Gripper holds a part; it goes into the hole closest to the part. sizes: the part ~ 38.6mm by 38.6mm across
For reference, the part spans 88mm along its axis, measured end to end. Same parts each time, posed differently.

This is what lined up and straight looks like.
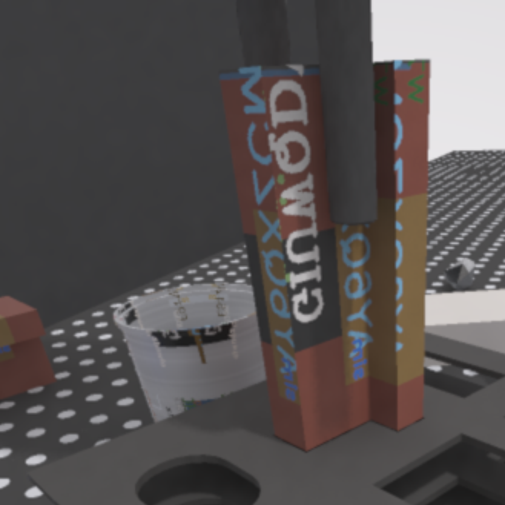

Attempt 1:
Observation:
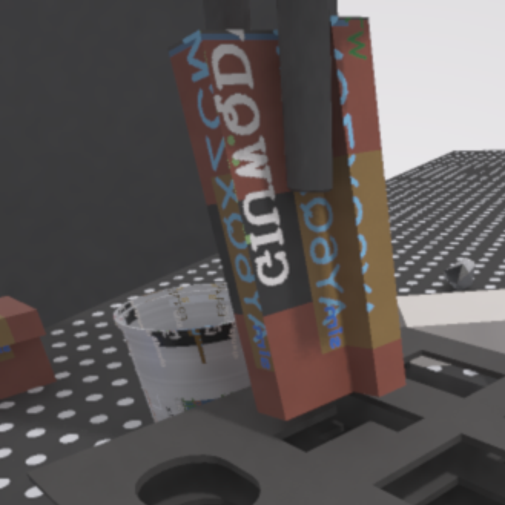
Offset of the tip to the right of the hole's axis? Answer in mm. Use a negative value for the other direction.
-4.7

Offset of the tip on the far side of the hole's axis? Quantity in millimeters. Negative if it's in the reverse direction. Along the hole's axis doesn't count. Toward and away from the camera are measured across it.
5.0

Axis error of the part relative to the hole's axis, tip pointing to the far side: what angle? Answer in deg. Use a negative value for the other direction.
-5.9

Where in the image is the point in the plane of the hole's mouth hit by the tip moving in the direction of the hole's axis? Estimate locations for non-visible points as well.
[322, 415]

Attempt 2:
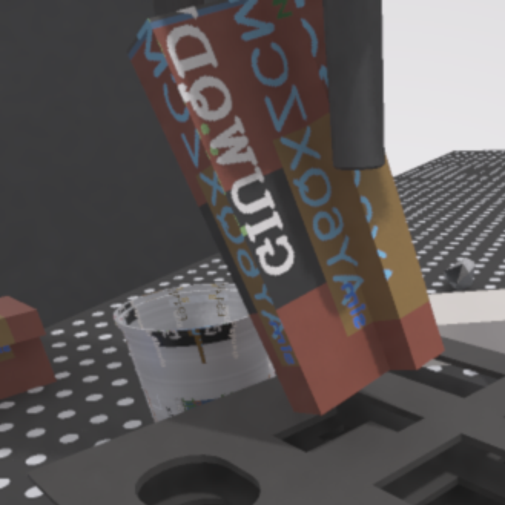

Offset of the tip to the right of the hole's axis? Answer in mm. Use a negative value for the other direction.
6.6

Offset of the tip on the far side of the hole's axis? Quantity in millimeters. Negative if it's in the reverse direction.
-4.5

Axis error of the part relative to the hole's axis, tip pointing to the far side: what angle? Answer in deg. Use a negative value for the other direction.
-6.1

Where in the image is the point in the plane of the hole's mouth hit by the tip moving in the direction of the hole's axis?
[358, 426]
